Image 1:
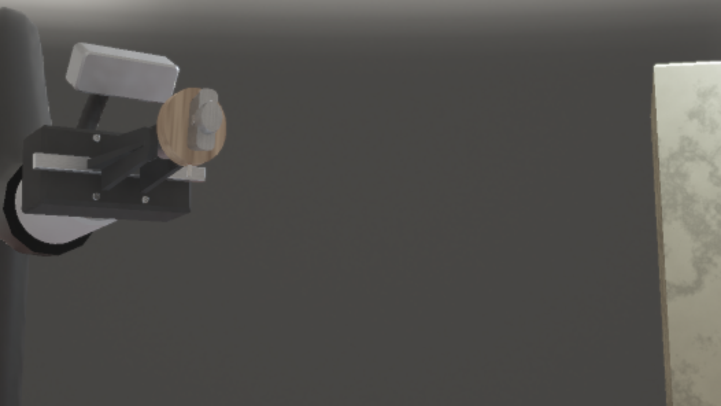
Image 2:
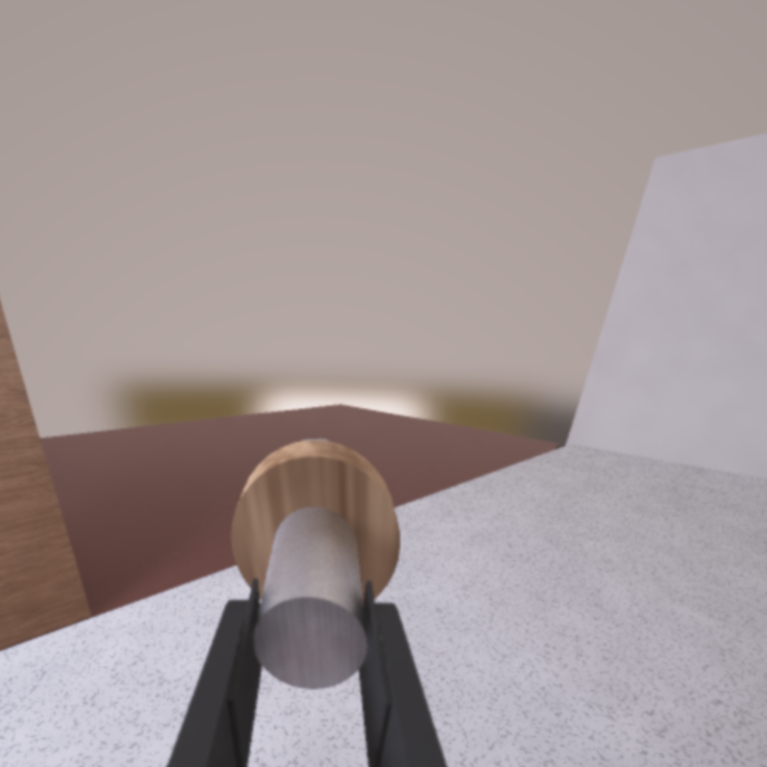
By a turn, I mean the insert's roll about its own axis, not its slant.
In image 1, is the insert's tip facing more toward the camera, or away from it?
toward

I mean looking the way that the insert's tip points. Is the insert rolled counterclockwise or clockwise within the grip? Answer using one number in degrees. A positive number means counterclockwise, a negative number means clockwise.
+5

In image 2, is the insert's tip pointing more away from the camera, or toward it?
away
